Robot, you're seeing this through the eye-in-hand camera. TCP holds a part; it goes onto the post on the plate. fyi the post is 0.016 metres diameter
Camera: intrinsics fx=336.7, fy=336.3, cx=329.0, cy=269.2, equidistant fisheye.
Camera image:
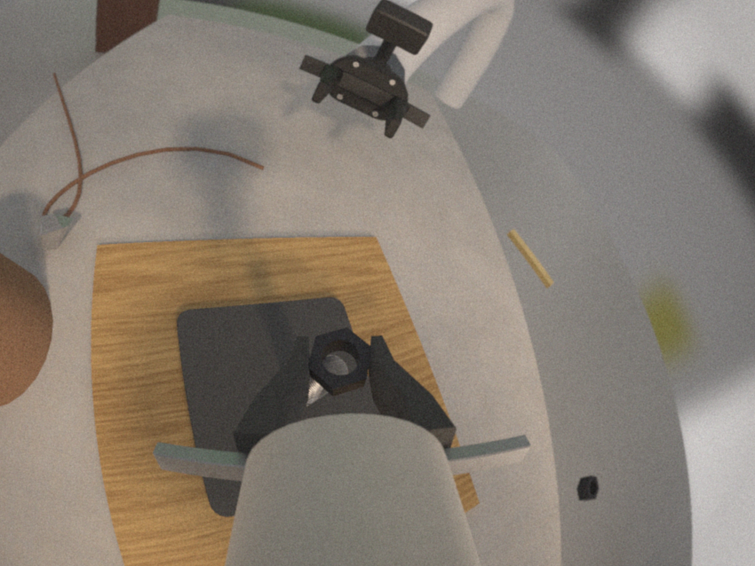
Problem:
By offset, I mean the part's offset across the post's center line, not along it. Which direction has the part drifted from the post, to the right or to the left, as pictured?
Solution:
It has drifted to the right.

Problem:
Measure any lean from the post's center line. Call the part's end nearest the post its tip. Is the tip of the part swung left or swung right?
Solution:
It's swung right.

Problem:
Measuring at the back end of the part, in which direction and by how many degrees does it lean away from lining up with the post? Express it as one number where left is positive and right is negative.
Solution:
+20°

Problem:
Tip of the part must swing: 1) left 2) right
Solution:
1
